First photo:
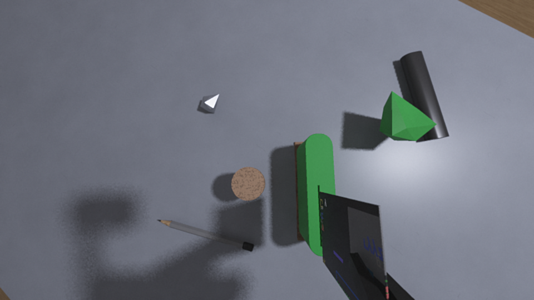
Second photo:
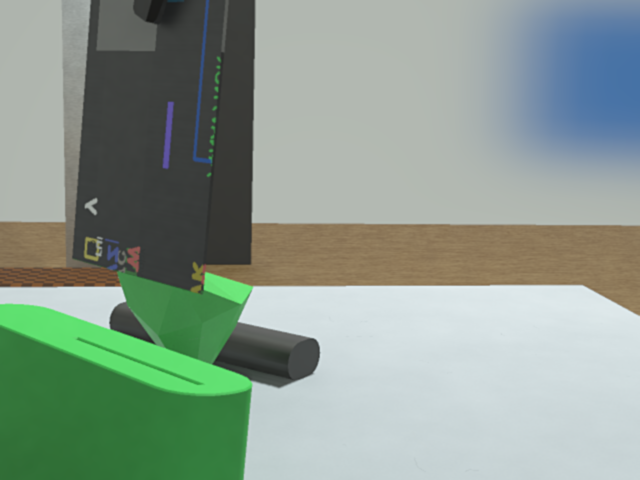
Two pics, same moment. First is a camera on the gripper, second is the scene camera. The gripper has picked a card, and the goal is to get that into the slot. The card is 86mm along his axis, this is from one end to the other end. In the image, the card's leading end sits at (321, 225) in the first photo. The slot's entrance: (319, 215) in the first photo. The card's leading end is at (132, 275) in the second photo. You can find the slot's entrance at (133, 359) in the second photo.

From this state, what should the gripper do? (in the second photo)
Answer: Shift the card 1.7 mm right and 6.2 mm to the far side. Then slide it straight in.
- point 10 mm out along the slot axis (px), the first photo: (323, 217)
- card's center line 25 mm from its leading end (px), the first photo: (332, 234)
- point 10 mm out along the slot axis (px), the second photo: (136, 321)
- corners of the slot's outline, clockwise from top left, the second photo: (75, 338), (79, 338), (199, 382), (195, 383)
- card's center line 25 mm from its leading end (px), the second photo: (140, 175)
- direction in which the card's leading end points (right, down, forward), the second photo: [-0.10, 0.99, 0.10]
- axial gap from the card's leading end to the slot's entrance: 22.8 mm
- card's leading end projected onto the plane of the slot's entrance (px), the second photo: (125, 364)
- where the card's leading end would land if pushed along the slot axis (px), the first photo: (314, 219)
